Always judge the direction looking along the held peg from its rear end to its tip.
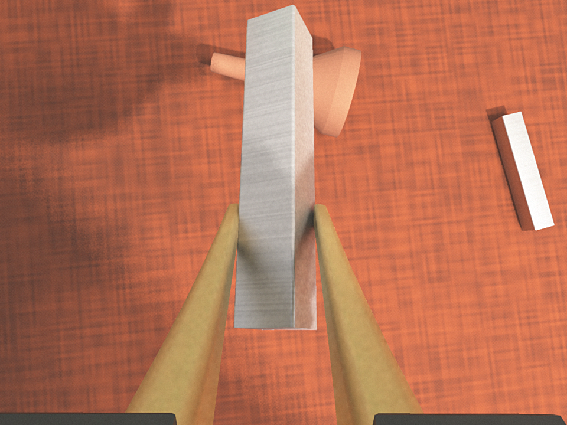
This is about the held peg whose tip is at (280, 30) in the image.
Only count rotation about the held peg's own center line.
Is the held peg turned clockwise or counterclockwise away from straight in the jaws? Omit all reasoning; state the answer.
counterclockwise
